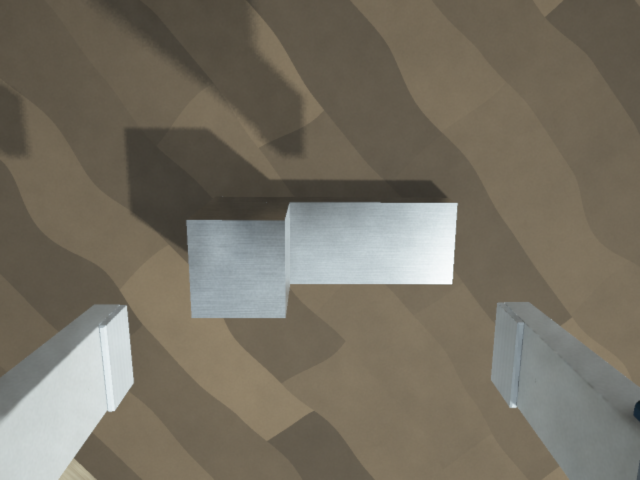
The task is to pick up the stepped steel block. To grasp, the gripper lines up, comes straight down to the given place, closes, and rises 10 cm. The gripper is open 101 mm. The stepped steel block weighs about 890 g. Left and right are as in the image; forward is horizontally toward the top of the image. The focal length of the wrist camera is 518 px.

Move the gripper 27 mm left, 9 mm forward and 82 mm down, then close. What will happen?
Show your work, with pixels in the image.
Open fingertips: (130, 242) and (366, 241)
Their height above the table: 21 mm
Way in: clear.
The fingers overlap it by 35 mm from their tips.
Width at the pads: 34 mm
Once gripped, the pads press on it head-on.
Weight: about 890 g
Center of mass: (294, 246), 20 mm horizontally from the middle of where it's gripped
The pads can hold that.
Answer: It's held firmly, and lifts cleanly.
